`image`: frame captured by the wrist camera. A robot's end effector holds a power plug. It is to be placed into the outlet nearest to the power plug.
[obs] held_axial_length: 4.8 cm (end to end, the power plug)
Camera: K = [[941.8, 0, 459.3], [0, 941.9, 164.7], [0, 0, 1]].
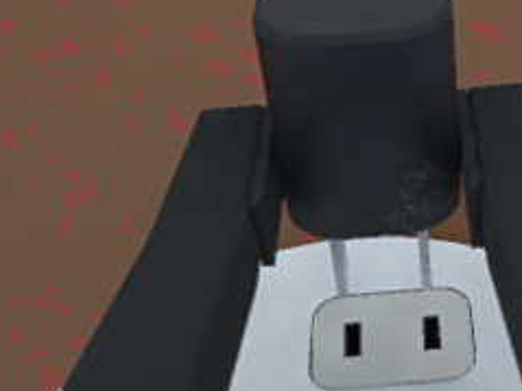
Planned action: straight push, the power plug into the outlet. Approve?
Yes. It's lined up and straight, so push it straight in.
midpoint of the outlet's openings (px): (392,335)
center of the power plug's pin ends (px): (385,280)
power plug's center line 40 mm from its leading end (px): (358,49)
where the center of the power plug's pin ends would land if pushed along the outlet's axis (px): (392,335)
